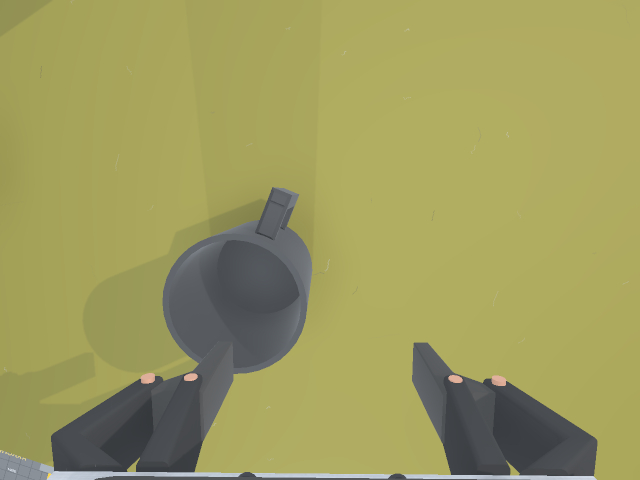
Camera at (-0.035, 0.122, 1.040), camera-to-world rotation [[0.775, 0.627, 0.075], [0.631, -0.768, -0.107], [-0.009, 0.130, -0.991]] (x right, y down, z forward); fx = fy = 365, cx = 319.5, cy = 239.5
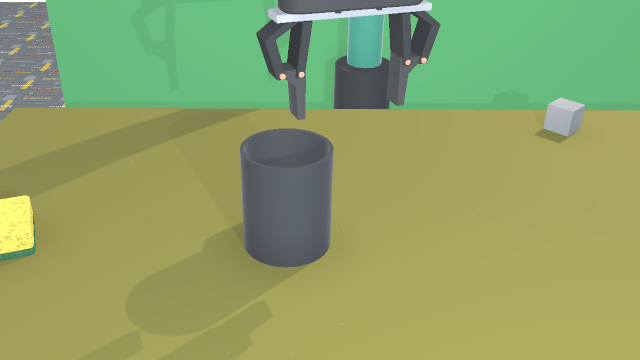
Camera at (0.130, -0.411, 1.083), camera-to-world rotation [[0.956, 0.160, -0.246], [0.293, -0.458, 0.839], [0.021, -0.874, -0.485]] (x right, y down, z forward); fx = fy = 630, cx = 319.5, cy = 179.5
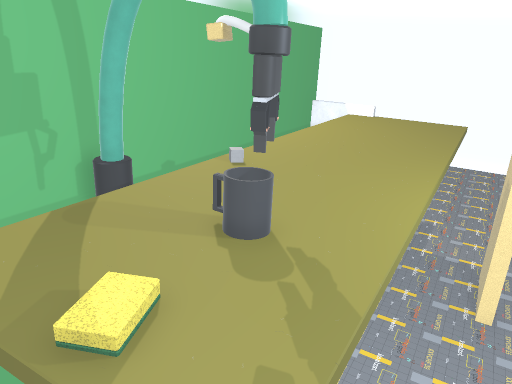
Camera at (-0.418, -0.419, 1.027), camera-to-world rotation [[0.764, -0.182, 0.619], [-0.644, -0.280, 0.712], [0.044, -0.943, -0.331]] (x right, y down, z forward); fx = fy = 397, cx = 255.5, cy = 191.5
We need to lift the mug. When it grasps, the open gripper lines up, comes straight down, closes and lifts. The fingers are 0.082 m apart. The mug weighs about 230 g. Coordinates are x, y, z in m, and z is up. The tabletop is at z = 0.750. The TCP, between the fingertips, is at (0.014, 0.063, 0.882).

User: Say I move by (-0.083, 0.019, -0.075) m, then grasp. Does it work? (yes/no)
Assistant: yes

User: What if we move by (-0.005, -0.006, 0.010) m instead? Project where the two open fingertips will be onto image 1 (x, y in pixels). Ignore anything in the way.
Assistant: (208, 374) and (399, 375)

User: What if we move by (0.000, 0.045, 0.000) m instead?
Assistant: (293, 287) and (479, 288)

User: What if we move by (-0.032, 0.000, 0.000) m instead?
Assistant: (177, 318) and (359, 319)

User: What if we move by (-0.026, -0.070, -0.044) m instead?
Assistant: (145, 387) and (283, 388)

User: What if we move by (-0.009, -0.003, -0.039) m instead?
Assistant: (234, 323) and (380, 324)

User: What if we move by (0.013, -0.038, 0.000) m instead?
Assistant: (207, 437) and (381, 438)

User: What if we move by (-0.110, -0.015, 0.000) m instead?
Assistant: (15, 235) and (201, 236)

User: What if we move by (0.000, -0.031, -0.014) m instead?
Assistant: (202, 393) and (365, 394)
